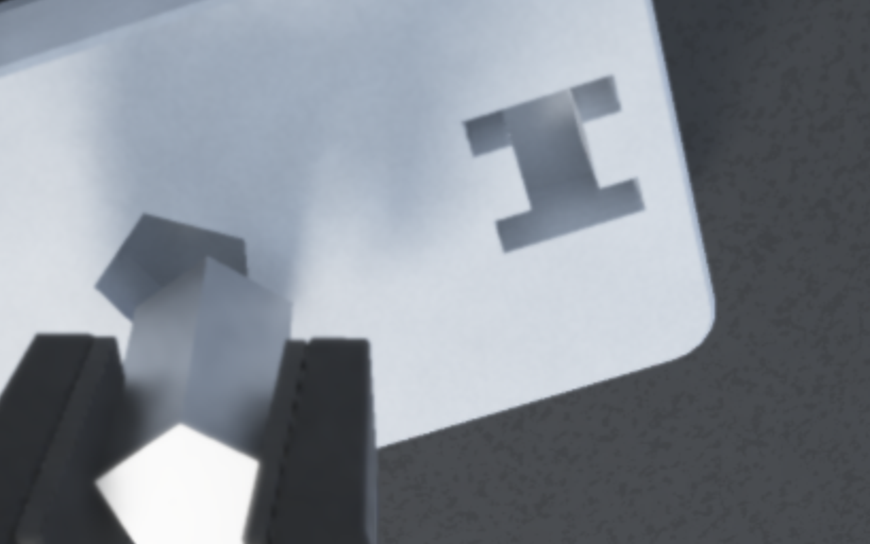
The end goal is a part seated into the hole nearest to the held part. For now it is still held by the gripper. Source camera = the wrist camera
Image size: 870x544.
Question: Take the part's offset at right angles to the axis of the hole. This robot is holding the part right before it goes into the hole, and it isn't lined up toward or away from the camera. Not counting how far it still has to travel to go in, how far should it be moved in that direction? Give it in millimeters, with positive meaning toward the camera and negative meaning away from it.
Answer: +3 mm

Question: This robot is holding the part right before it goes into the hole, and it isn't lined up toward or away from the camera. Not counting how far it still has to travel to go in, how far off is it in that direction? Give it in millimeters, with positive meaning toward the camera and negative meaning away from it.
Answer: -3 mm

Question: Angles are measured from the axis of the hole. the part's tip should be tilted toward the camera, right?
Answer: no

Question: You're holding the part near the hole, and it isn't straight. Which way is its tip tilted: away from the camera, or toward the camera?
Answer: toward

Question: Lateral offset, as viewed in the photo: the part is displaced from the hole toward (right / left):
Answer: Right

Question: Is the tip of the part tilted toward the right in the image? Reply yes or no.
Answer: yes

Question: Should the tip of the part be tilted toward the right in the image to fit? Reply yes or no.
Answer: no

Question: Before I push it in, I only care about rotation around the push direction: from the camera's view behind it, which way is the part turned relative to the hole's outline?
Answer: Clockwise

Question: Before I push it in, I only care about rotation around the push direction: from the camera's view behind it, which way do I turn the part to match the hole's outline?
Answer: Counterclockwise
